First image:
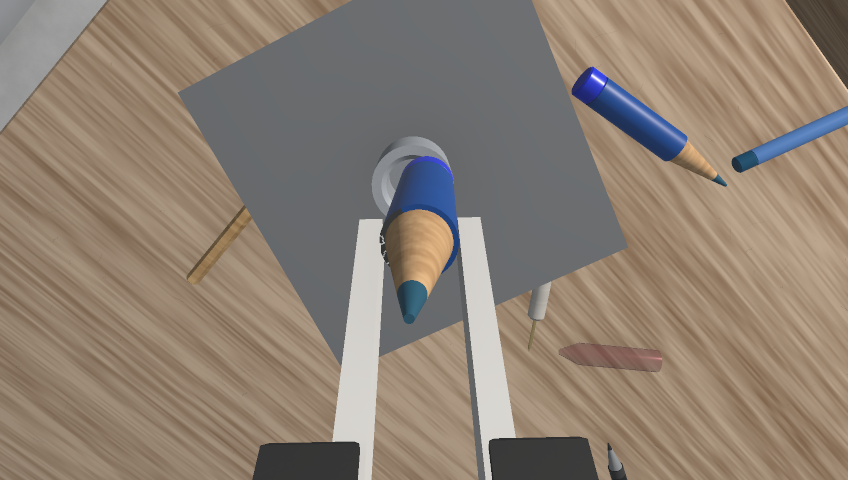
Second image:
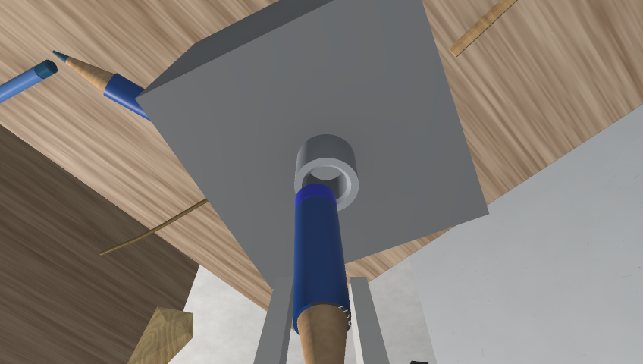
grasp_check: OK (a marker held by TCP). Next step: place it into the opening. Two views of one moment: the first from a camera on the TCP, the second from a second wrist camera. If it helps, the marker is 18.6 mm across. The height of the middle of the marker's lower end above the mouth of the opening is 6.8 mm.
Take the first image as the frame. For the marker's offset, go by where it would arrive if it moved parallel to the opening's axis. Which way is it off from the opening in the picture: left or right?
Right
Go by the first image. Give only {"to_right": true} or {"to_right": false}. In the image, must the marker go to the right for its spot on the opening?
{"to_right": false}
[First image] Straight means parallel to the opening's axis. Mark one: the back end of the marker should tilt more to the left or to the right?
right
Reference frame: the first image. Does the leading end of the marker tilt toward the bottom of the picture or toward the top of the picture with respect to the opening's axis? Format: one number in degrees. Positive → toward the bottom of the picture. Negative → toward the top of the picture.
0
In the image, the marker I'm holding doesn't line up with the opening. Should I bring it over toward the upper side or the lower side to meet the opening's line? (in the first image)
lower
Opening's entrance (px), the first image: [412, 186]
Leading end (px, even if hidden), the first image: [426, 182]
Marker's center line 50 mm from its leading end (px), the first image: [422, 219]
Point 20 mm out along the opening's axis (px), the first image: [412, 199]
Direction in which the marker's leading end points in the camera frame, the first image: [0.03, -0.30, 0.95]
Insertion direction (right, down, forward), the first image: [-0.01, -0.30, 0.95]
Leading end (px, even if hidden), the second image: [315, 199]
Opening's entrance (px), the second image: [326, 186]
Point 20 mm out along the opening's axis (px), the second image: [327, 211]
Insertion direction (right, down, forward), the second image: [0.00, -0.51, 0.86]
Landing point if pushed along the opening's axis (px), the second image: [315, 191]
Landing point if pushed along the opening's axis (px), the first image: [426, 178]
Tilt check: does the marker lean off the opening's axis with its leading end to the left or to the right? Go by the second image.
Left
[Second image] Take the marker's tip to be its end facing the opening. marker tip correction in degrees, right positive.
2
